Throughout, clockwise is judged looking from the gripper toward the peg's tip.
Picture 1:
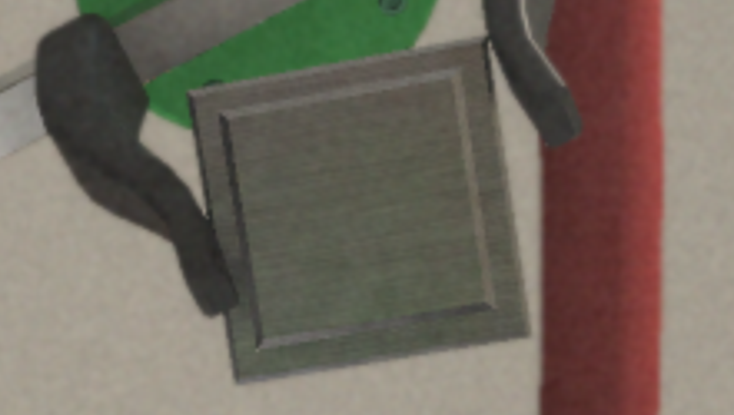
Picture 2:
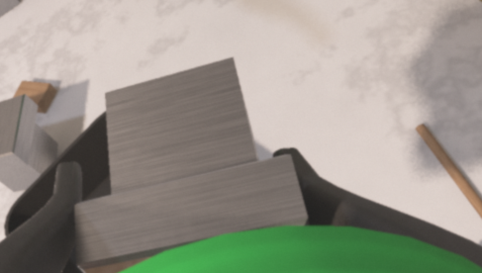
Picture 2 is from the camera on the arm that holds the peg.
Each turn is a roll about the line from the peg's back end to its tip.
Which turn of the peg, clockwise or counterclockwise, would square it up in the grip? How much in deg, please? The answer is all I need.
Clockwise, 17 deg
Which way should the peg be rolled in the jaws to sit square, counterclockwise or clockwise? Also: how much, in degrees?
Clockwise, 17 deg
